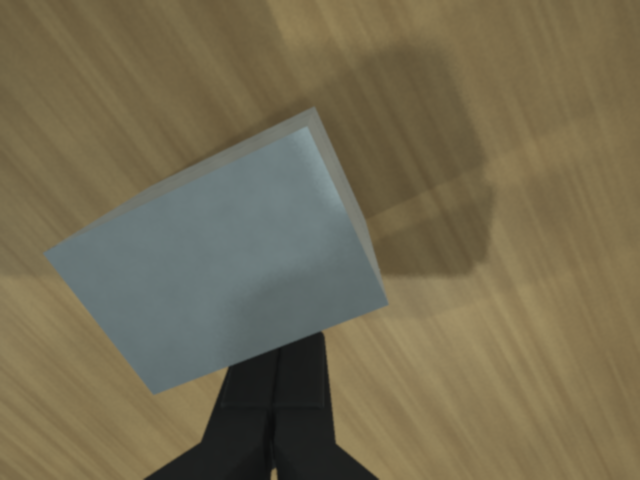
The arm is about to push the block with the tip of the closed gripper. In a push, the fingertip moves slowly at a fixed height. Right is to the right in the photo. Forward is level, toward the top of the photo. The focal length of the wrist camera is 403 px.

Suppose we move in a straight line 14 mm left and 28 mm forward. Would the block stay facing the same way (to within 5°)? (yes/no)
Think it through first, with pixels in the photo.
The push goes from (284, 362) to (216, 255).
In the photo, it goes mostly up.
The center of mass is at (244, 232). Projected to the push's height, it's at (248, 223).
The push's line passes left of the center of mass.
Pushing up, left of the center of mass, turns it clockwise.
Answer: no
